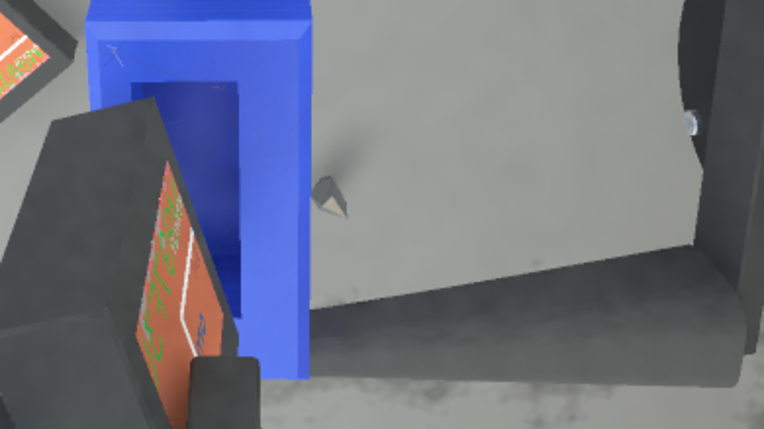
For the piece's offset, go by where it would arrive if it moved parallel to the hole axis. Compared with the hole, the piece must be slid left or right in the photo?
Right

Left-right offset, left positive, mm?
6 mm

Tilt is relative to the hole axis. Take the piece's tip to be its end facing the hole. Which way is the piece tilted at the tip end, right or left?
Right

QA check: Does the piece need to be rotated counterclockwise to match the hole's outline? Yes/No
No

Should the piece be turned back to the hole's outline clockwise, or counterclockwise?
clockwise

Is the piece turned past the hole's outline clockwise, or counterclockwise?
counterclockwise

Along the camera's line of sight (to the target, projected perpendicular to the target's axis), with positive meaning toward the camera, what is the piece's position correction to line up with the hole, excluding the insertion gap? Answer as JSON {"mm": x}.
{"mm": -2}

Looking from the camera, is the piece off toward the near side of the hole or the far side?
Near side

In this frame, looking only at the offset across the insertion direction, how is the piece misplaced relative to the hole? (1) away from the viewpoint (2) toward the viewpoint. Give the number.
2
